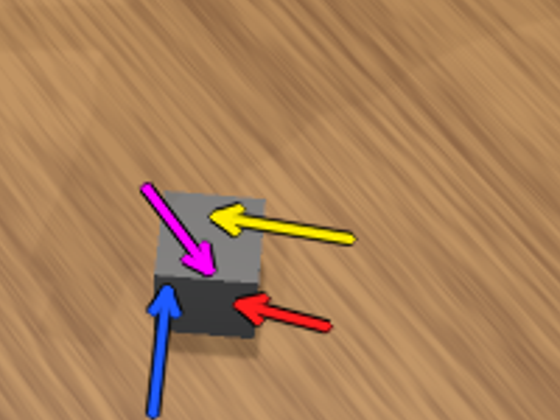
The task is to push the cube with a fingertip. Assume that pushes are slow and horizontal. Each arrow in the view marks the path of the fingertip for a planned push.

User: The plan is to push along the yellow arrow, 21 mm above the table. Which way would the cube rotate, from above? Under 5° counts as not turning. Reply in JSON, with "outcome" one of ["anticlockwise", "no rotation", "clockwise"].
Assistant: {"outcome": "anticlockwise"}
